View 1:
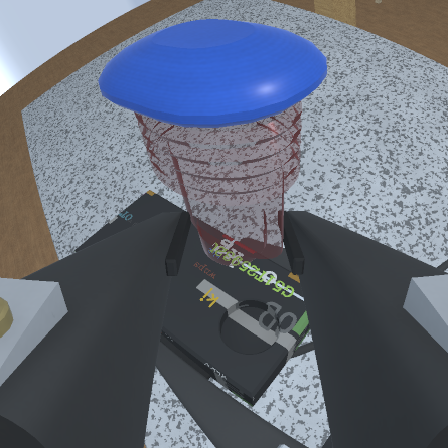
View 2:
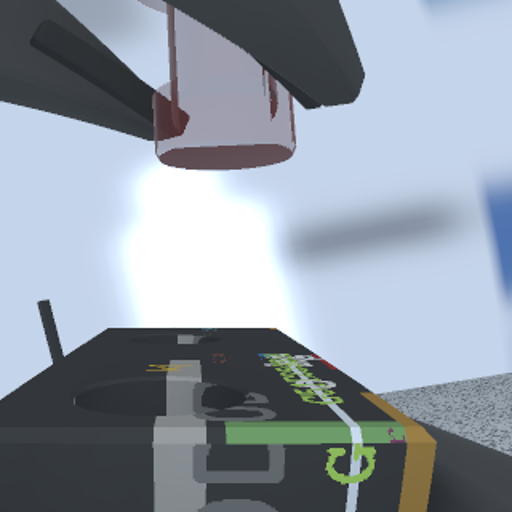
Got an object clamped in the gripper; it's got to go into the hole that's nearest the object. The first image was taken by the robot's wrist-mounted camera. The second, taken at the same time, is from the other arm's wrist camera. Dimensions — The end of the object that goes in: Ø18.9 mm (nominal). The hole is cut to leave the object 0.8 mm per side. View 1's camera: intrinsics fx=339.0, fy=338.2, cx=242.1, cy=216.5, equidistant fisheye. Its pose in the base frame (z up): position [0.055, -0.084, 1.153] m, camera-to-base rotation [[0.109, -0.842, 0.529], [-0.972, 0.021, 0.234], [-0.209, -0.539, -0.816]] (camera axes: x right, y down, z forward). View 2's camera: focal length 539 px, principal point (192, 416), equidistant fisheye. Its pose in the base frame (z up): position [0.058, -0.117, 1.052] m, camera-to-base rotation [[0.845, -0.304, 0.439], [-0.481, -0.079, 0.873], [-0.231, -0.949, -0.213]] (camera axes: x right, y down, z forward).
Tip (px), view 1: (234, 240)
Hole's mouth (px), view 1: (249, 325)
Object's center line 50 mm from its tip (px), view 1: (209, 79)
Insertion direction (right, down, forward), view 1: [0.04, 0.68, 0.73]
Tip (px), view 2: (226, 156)
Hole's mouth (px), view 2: (159, 393)
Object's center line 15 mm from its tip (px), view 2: (219, 57)
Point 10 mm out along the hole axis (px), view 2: (158, 307)
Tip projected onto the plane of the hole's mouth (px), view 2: (225, 375)
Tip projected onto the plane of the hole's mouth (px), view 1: (239, 292)
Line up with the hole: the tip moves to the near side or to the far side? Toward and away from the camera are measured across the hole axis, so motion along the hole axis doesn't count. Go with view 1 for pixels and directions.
Near side
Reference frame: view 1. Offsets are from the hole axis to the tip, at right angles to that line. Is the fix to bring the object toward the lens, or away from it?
Toward the lens, 13 mm.
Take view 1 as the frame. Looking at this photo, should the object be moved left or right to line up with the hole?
It should be moved right.
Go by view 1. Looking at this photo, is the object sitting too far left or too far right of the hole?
It's sitting too far left.
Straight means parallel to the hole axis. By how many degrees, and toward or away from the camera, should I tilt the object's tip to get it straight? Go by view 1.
2 degrees, toward the camera.
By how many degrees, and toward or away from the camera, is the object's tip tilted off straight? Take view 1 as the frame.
2 degrees, away from the camera.
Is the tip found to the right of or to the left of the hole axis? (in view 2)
Right
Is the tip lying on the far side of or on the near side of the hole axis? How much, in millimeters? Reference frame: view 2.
Far side, 11 mm
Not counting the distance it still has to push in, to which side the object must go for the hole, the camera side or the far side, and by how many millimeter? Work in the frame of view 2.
To the camera side, 11 mm.
